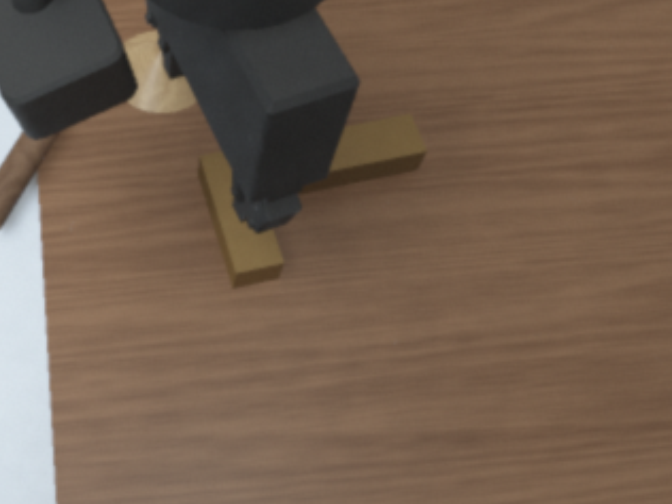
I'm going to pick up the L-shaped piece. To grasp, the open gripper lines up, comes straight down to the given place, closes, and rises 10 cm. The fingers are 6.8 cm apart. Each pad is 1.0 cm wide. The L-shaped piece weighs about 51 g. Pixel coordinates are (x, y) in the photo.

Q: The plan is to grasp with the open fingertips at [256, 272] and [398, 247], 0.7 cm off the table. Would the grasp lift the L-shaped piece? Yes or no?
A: No
